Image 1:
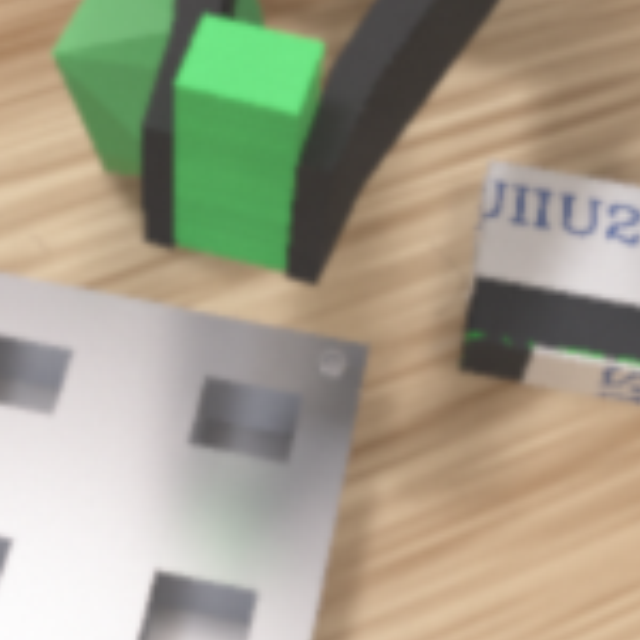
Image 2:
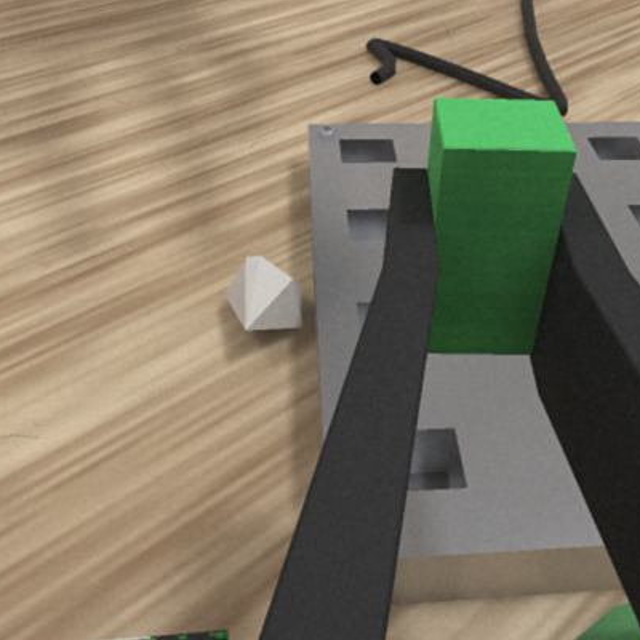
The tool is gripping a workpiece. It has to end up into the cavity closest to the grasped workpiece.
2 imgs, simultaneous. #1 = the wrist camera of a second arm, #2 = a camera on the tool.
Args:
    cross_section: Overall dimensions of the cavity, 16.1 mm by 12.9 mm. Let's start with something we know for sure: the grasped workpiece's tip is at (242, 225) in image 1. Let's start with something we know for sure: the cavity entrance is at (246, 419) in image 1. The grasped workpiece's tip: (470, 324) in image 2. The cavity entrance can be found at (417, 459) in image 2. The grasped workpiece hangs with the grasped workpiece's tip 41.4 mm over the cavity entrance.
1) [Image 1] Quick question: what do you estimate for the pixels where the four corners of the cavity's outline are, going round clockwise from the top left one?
(205, 375), (303, 395), (287, 464), (187, 443)

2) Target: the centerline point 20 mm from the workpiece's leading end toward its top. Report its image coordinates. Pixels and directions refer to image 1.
(247, 133)

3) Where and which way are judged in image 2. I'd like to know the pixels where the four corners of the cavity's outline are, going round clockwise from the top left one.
(370, 431), (454, 427), (467, 488), (377, 493)

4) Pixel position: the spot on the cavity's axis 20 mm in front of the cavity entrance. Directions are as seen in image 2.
(427, 386)

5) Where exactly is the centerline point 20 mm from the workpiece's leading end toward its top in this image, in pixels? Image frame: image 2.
(487, 213)

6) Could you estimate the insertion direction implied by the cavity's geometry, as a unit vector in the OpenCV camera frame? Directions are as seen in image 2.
[-0.04, 0.81, 0.58]

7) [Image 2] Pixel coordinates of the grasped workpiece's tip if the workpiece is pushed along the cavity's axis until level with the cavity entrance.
(441, 491)

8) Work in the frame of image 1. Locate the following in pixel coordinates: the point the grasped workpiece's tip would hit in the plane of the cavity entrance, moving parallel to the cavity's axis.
(234, 379)

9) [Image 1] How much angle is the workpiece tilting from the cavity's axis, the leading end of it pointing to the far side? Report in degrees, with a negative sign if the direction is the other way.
1

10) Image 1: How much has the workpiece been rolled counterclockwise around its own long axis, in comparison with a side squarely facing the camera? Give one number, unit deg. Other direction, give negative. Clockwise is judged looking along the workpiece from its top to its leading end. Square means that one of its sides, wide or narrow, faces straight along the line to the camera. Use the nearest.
-14

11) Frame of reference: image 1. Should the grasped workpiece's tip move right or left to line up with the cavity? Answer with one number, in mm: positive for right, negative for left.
2.2

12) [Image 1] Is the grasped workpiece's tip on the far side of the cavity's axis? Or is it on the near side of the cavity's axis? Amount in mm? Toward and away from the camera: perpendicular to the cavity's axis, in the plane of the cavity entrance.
7.3 mm to the far side

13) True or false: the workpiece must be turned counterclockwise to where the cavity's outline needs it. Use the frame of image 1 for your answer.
True

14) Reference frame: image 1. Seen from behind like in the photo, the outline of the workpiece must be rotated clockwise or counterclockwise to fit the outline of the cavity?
counterclockwise

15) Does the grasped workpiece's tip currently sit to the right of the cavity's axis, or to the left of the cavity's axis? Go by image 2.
right

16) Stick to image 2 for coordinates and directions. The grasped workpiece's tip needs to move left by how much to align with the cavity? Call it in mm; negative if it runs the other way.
5.1
